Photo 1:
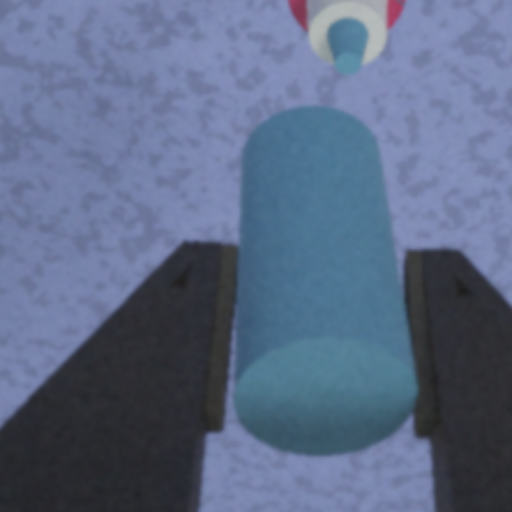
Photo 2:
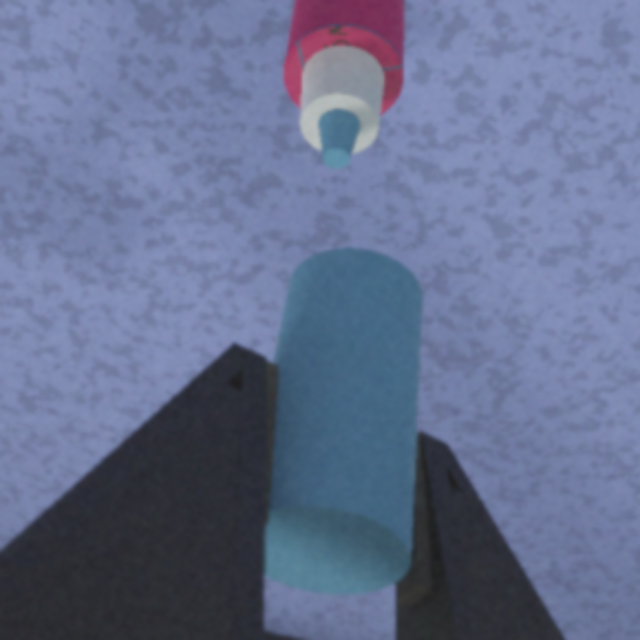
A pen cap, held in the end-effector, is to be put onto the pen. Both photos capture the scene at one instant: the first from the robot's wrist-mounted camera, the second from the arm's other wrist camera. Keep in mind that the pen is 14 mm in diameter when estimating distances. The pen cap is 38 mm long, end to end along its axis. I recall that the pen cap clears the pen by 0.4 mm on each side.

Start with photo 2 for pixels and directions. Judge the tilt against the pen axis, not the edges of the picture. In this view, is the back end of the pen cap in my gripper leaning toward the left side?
Yes
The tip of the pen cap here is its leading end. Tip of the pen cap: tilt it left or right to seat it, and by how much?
Left by 3.0°
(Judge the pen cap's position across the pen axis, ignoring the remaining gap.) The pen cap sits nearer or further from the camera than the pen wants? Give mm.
Further, 3 mm.
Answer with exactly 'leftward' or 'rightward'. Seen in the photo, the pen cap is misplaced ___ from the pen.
rightward
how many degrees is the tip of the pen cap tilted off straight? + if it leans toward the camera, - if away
-1.7°
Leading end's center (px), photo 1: (310, 160)
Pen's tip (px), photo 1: (348, 64)
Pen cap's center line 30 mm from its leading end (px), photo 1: (322, 340)
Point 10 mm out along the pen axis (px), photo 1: (349, 102)
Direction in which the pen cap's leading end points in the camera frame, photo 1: [-0.04, -0.52, 0.85]
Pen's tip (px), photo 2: (336, 158)
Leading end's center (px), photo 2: (355, 294)
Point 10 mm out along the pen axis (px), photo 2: (332, 203)
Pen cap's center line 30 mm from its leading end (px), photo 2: (331, 489)
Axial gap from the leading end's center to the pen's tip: 24 mm
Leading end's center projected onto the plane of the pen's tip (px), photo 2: (361, 177)
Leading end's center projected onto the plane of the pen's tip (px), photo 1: (313, 59)
